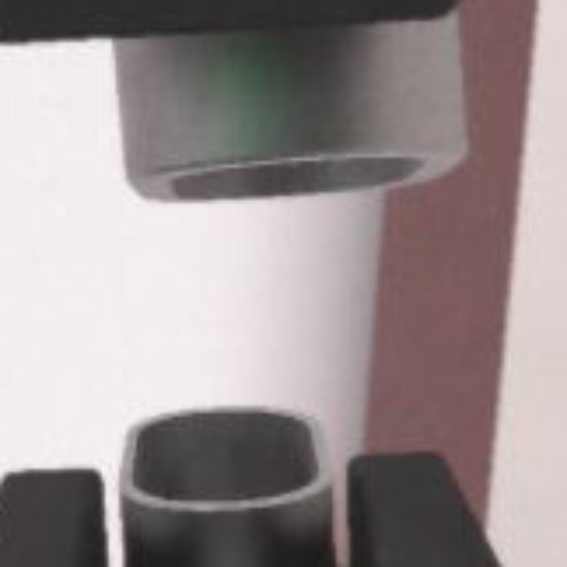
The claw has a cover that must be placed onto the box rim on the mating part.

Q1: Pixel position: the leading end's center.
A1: [294, 180]
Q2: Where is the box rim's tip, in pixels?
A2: [224, 452]
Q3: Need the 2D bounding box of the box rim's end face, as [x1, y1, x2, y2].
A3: [118, 406, 332, 510]
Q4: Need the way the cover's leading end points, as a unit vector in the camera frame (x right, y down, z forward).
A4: [0.08, 0.99, 0.12]
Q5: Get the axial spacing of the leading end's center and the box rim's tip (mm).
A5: 17.7 mm
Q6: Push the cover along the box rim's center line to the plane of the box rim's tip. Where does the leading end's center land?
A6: [302, 448]
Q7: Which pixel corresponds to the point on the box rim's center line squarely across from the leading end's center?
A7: [212, 183]
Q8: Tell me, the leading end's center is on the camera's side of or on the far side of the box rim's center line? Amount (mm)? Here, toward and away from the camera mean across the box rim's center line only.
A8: far side, 0.3 mm
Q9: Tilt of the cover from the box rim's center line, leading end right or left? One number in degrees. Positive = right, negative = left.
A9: 3
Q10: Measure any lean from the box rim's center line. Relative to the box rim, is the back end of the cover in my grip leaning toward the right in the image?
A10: No
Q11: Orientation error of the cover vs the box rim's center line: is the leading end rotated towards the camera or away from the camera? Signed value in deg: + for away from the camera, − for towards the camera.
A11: -12
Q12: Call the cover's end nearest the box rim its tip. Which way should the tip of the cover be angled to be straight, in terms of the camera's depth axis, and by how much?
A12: Away from the camera, 12°
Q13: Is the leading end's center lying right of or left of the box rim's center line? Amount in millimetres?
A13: right, 5.2 mm
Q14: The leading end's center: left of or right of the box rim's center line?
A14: right
